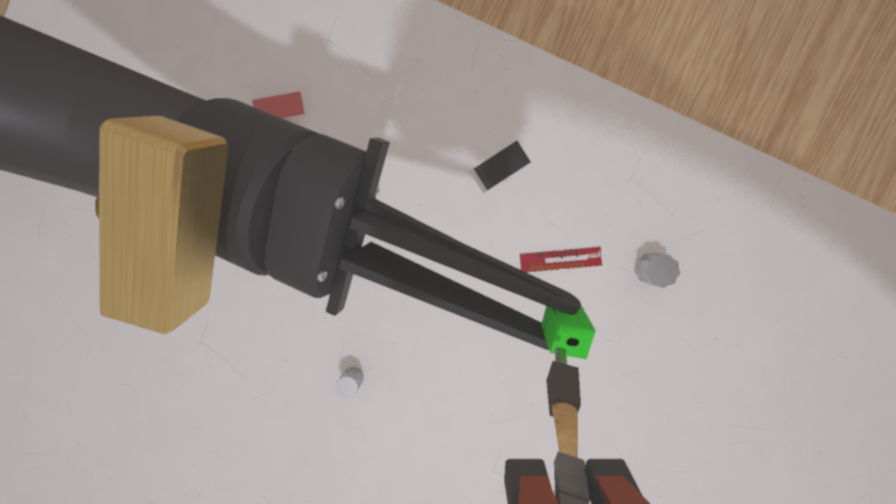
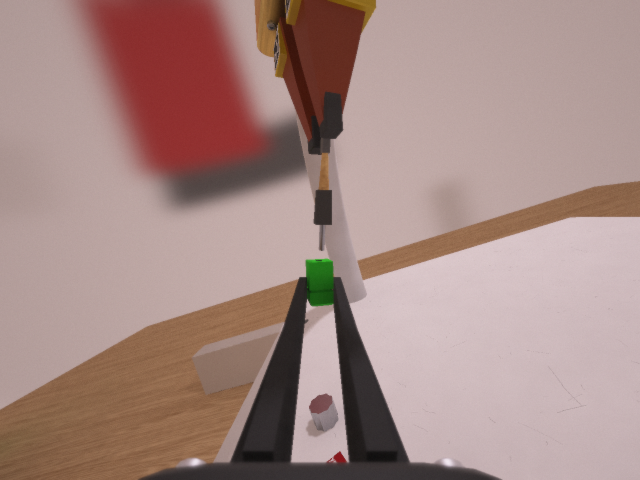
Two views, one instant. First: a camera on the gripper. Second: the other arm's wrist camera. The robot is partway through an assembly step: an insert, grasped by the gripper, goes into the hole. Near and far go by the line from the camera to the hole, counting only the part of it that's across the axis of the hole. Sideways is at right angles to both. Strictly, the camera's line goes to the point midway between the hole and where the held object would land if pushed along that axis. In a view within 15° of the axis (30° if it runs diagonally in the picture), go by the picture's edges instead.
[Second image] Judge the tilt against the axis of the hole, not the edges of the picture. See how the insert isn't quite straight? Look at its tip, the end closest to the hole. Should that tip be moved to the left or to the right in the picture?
Right

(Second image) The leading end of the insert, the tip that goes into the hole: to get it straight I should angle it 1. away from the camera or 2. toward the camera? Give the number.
2

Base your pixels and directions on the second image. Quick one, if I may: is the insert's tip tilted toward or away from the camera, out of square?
Away

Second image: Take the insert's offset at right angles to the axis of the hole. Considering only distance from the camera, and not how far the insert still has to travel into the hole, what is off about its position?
It is too close to the camera

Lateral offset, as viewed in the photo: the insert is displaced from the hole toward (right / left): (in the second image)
Right
